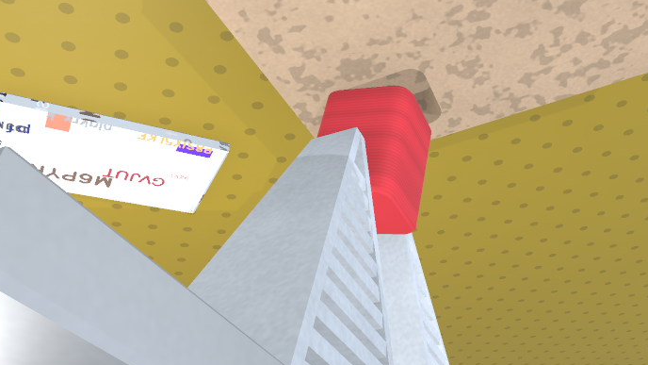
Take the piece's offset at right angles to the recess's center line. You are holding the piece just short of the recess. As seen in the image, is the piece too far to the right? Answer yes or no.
No

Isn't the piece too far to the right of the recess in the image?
No

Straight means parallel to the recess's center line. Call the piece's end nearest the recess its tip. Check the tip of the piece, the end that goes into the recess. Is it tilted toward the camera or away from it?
Toward the camera

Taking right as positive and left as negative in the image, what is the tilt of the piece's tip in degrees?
17°

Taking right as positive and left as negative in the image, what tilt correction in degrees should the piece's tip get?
-17°

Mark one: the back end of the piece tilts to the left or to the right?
left

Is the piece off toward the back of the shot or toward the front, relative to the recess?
Toward the front

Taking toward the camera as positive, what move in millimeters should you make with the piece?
-2.8 mm

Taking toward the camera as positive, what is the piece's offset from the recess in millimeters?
2.8 mm
